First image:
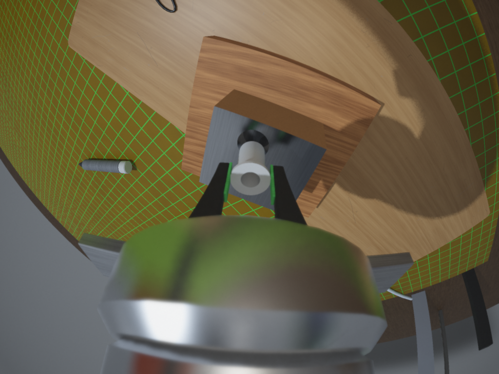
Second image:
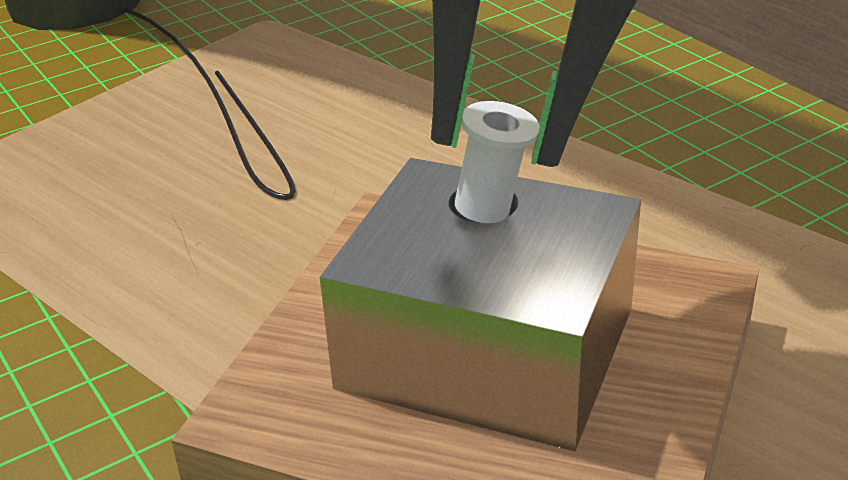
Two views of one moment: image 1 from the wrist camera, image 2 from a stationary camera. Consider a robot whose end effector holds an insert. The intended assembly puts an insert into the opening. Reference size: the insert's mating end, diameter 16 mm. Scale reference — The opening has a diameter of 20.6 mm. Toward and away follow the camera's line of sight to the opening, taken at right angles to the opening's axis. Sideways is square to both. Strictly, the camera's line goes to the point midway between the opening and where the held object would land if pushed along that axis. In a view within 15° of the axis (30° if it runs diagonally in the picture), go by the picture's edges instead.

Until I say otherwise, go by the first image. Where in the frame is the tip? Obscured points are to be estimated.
[252, 152]
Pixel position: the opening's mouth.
[252, 144]
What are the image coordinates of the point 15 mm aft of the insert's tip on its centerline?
[251, 165]
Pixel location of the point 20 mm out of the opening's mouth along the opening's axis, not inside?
[245, 161]
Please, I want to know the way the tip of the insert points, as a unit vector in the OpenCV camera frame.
[0.03, -0.62, 0.79]
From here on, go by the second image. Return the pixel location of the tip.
[482, 206]
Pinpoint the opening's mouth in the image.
[483, 202]
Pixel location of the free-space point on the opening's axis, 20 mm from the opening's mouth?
[482, 143]
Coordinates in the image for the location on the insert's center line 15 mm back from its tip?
[491, 163]
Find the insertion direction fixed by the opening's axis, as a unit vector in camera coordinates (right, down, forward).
[0.04, 0.81, 0.59]
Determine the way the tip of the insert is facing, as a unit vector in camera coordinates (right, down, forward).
[-0.15, 0.79, 0.59]
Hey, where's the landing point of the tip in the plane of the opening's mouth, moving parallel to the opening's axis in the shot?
[482, 211]
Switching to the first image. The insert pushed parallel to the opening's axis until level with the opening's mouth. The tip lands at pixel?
[252, 151]
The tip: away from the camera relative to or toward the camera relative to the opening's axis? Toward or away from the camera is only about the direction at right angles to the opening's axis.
away
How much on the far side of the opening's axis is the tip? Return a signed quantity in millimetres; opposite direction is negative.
+4.5
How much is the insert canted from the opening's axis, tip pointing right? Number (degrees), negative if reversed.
-10
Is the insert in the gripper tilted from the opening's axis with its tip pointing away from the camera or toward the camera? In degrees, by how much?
4° away
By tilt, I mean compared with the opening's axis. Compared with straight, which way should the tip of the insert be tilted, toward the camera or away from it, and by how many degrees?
Toward the camera, 4°
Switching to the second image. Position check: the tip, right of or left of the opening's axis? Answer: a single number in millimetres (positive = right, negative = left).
-0.4
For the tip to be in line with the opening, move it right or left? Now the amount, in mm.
0.4 mm right
